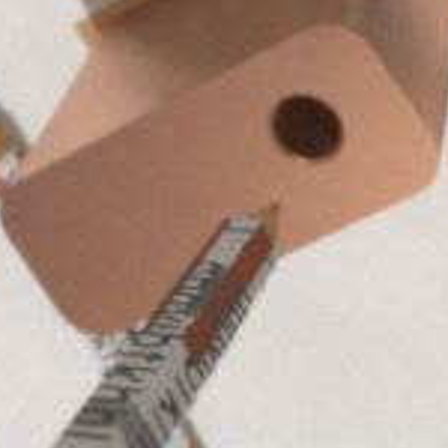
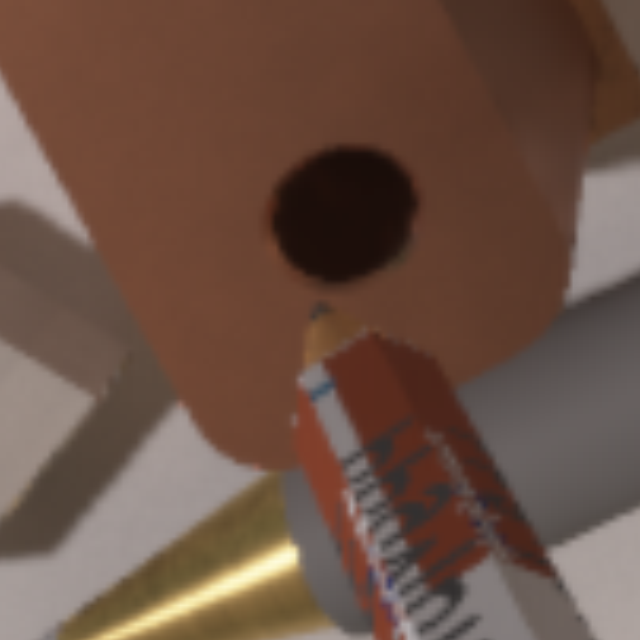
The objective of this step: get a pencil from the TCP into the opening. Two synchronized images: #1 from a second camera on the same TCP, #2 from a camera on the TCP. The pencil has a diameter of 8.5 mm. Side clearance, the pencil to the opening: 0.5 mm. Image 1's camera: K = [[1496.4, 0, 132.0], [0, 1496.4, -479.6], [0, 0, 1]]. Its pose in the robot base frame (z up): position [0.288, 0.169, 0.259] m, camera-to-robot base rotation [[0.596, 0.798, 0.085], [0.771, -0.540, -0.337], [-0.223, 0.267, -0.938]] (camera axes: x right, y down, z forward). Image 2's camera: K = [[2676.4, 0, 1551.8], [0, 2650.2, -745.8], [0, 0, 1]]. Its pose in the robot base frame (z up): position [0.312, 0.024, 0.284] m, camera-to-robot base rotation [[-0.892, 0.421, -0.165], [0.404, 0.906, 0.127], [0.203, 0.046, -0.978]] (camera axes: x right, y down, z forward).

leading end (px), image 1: (276, 206)
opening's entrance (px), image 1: (305, 129)
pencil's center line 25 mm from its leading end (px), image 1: (224, 283)
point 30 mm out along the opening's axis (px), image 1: (259, 274)
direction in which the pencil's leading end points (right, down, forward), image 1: [0.32, 0.10, 0.94]
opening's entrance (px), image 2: (344, 218)
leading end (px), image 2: (319, 309)
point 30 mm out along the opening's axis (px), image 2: (279, 390)
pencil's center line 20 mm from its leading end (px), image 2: (377, 426)
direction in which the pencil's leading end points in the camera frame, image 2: [-0.55, -0.01, 0.83]
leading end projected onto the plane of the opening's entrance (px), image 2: (354, 213)
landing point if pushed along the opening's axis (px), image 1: (302, 125)

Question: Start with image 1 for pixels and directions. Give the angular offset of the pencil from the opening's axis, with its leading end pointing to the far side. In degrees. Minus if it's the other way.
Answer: 15

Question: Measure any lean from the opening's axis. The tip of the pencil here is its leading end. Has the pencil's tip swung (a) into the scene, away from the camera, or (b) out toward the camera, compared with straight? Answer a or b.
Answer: a
